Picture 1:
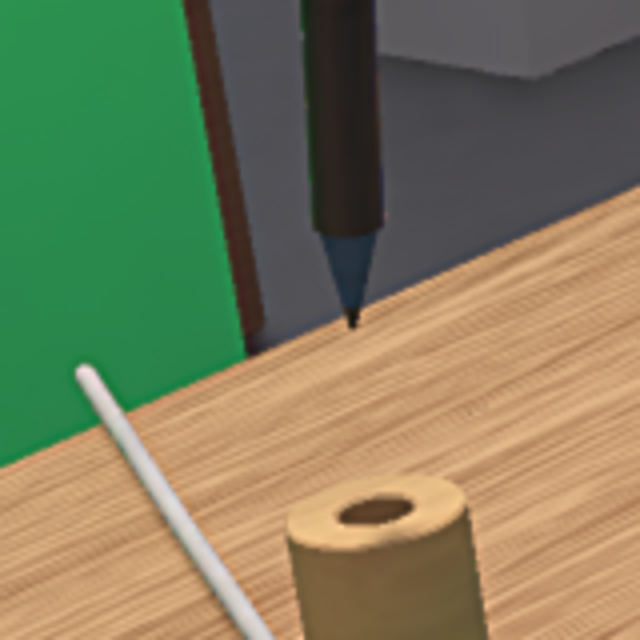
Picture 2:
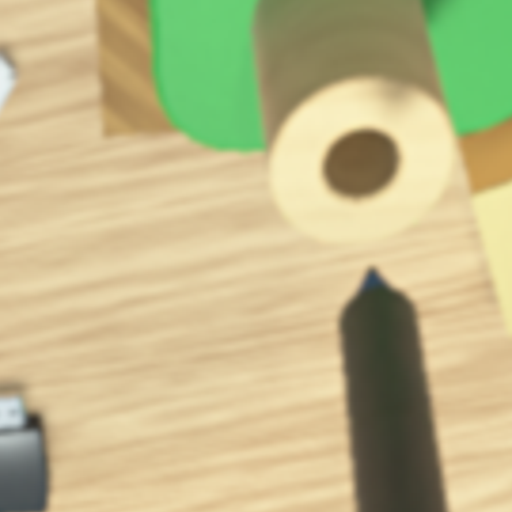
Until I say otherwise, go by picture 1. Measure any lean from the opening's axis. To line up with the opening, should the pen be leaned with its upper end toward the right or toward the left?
Its upper end should be leaned toward the left.

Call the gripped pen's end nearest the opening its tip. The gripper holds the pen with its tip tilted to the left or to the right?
The tip is tilted to the left.

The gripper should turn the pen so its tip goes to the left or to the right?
So the tip goes to the right.

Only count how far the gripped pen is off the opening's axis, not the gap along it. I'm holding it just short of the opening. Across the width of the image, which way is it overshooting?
To the right.

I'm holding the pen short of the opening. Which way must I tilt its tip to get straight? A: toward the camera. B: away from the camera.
A

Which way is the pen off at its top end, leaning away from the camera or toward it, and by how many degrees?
Toward the camera, 5°
